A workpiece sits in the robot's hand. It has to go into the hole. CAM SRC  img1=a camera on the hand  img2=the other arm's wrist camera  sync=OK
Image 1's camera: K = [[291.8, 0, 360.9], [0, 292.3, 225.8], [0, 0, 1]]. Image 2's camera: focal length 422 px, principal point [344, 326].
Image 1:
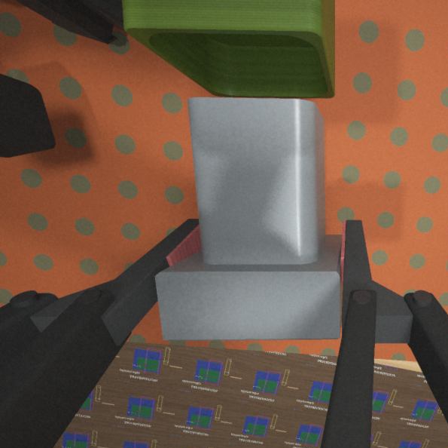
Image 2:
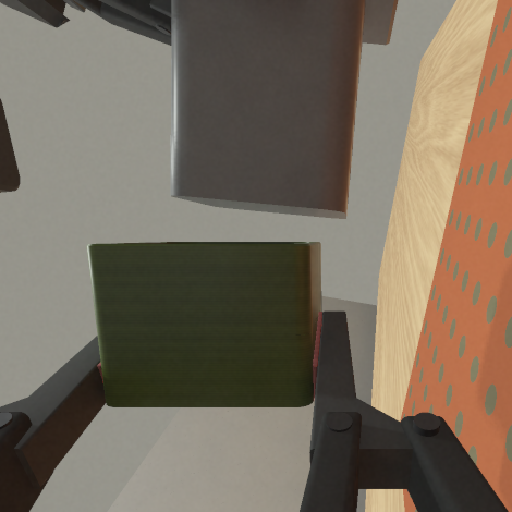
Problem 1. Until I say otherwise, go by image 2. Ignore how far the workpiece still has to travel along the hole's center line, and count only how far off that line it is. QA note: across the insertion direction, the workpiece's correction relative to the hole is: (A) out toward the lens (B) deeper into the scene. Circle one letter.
B

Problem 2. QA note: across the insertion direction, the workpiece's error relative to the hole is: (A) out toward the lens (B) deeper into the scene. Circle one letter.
A

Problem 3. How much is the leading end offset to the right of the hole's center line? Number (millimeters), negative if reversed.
11.3

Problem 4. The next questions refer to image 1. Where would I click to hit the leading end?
[265, 111]

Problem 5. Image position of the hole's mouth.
[254, 72]

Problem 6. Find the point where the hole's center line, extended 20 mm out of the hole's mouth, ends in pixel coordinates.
[256, 139]

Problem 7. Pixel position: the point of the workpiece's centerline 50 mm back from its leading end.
[272, 250]

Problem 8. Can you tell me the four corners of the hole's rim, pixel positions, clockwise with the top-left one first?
[132, 31], [313, 35], [329, 97], [217, 95]

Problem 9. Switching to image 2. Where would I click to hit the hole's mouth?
[225, 242]

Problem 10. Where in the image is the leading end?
[270, 209]

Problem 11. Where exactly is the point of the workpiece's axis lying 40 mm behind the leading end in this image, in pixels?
[279, 29]

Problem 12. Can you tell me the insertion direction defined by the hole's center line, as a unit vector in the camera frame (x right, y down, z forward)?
[0.00, 0.98, 0.21]

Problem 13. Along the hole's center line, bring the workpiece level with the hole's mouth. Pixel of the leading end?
[271, 242]

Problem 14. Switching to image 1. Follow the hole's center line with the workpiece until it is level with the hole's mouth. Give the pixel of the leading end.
[265, 86]

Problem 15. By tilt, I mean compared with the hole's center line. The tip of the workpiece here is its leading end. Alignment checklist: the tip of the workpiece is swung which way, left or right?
left

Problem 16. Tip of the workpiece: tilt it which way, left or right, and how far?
2° to the right

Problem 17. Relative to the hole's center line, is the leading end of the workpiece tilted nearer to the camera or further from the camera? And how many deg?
nearer, 5 deg
